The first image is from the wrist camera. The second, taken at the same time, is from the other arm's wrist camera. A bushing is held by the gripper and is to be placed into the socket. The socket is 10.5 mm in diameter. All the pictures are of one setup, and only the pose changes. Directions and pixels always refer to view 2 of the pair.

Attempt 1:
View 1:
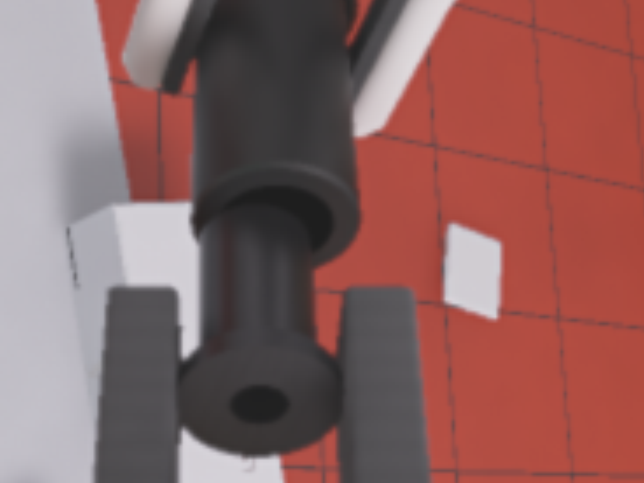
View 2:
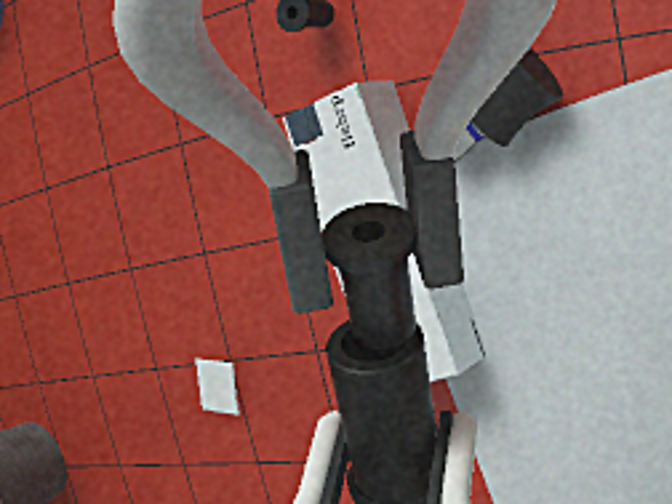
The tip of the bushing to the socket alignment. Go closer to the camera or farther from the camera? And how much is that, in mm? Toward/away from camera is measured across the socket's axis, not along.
Closer, 2 mm
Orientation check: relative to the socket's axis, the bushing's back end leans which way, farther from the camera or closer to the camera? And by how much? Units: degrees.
Closer, 7°
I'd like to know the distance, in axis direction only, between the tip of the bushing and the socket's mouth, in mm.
1 mm

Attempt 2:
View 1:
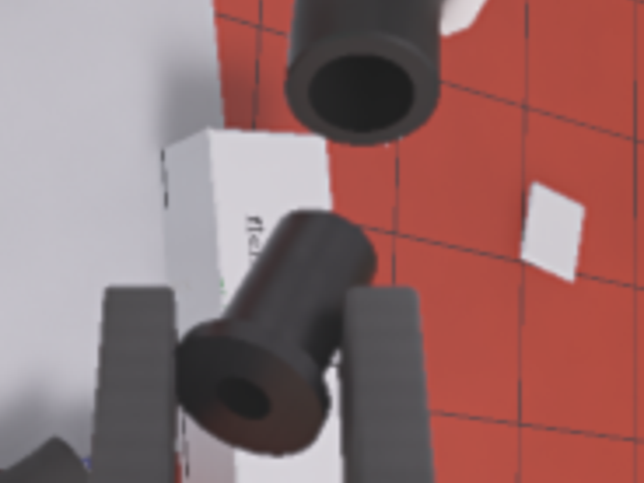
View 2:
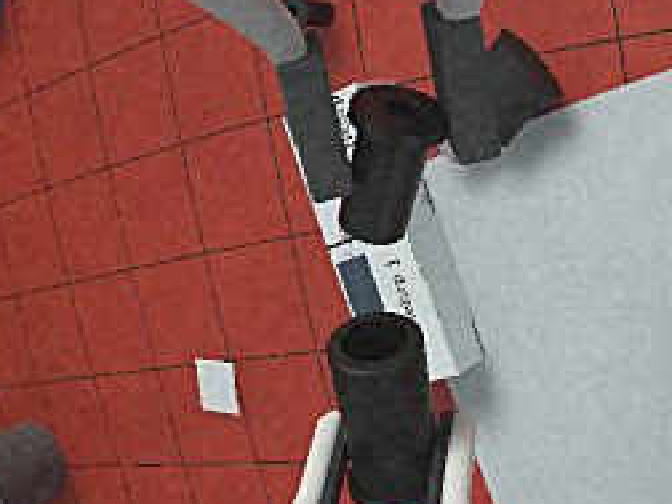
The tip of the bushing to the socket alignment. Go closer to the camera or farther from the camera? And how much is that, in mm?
Closer, 1 mm
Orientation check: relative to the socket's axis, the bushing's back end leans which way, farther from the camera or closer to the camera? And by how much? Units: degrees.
Closer, 6°
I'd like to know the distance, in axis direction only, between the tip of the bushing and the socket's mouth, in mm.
20 mm

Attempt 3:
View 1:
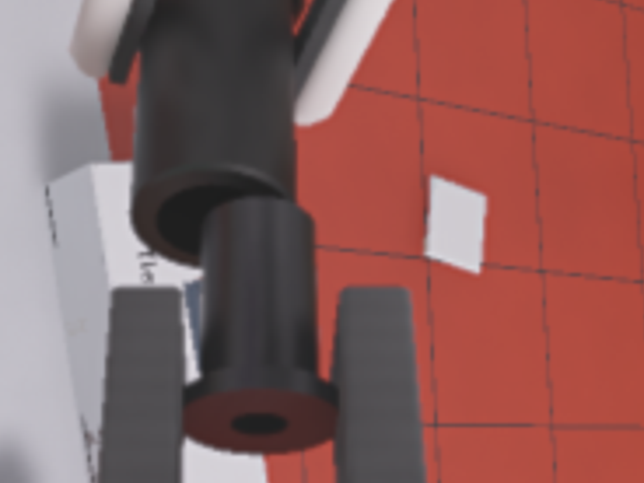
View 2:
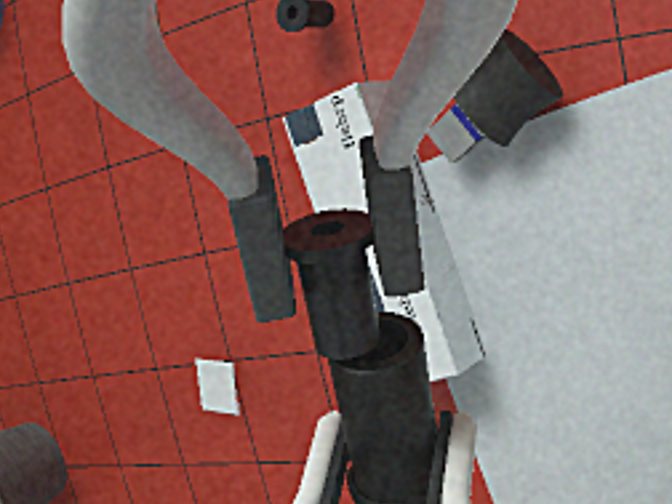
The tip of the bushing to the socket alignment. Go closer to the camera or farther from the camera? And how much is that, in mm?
Farther, 2 mm
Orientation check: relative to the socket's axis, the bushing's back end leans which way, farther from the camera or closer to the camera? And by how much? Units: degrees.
Farther, 7°
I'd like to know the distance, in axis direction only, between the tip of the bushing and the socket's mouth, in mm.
2 mm

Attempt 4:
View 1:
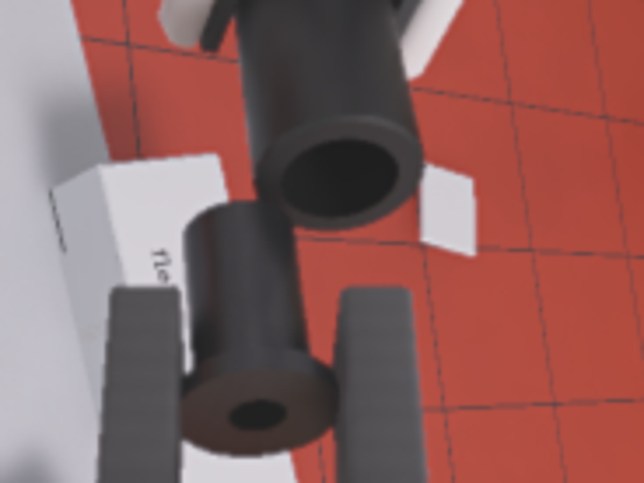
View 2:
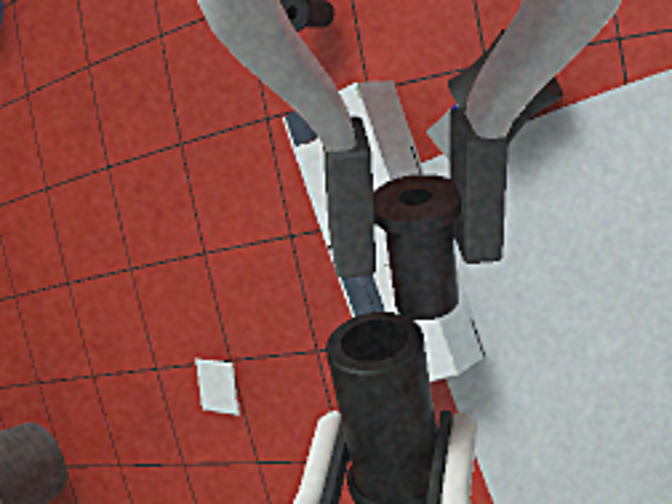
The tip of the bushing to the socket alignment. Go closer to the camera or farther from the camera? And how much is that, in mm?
Closer, 4 mm
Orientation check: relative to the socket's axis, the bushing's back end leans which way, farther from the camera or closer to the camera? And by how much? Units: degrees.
0°
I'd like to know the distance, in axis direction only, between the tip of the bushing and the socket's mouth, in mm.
3 mm
